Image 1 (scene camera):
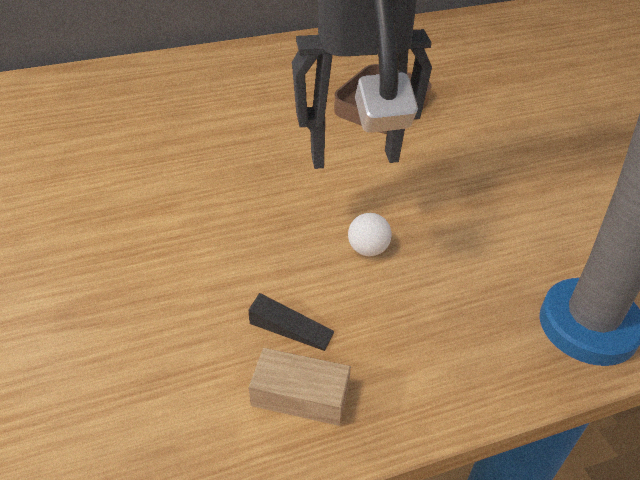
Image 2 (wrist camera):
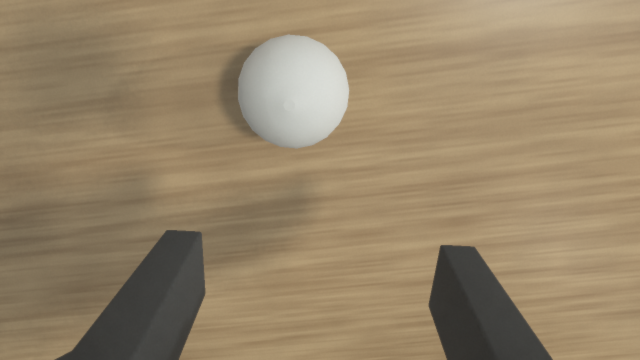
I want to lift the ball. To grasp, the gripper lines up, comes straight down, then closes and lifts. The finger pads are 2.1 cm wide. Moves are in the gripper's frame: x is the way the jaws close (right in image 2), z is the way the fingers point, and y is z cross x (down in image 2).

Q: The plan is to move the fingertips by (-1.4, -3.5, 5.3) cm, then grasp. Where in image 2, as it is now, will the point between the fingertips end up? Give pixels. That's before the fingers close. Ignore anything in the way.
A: (288, 100)

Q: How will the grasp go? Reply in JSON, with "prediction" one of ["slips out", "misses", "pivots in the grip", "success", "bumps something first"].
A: {"prediction": "slips out"}

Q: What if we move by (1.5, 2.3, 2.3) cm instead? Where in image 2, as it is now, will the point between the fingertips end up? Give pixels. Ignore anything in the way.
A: (359, 287)

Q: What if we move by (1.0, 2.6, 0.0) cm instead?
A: (347, 345)

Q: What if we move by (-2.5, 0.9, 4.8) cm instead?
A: (255, 213)
